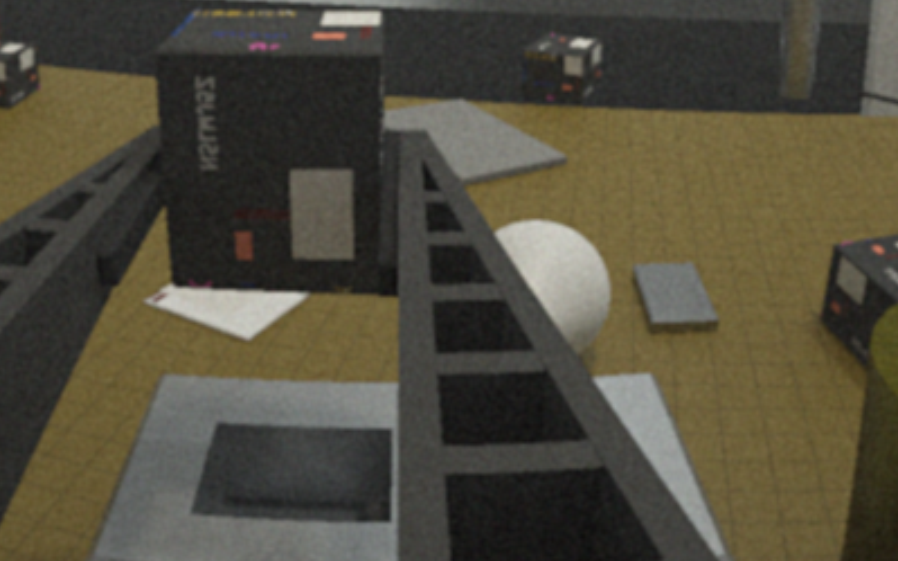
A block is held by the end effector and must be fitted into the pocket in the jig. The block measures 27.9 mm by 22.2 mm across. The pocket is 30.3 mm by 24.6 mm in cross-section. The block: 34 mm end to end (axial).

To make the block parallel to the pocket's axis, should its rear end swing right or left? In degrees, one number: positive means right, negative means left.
-0.1
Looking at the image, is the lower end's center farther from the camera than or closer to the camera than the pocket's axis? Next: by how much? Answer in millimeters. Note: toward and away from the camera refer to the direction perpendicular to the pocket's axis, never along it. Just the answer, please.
0 mm
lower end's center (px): [285, 257]
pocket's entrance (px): [297, 470]
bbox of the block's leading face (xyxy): [177, 223, 380, 294]
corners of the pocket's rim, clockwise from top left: [216, 422], [392, 428], [391, 523], [189, 514]
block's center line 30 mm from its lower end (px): [277, 54]
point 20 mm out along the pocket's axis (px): [290, 371]
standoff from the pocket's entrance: 40 mm
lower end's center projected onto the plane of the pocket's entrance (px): [297, 471]
